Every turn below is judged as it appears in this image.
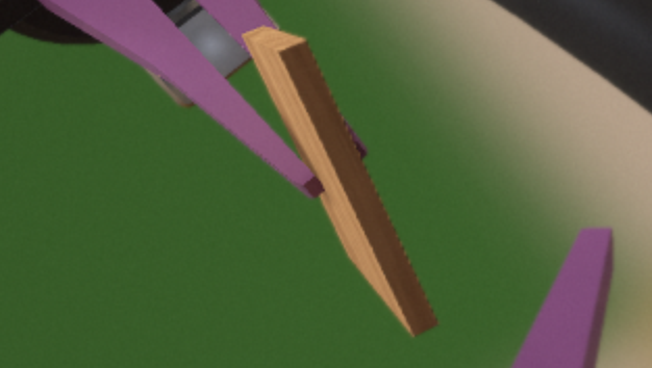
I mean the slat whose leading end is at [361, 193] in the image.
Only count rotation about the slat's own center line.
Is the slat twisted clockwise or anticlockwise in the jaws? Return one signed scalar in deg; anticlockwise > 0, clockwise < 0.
-16

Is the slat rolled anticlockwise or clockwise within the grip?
clockwise
